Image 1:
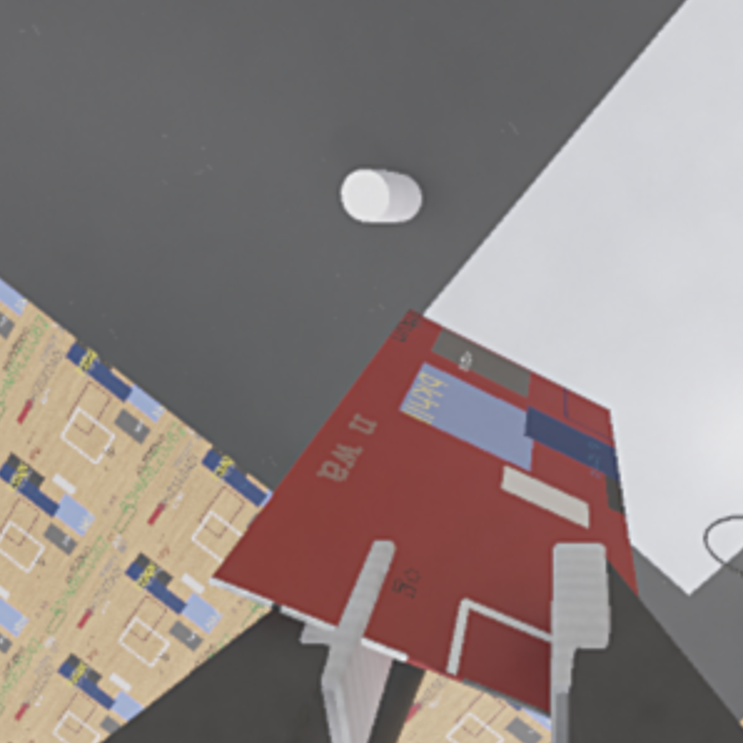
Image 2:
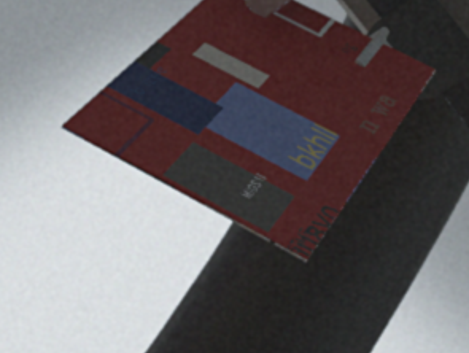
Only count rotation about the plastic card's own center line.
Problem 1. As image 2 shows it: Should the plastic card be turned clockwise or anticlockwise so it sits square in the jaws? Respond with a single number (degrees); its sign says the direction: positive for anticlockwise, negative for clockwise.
-28
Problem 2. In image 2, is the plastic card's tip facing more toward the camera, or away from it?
Toward
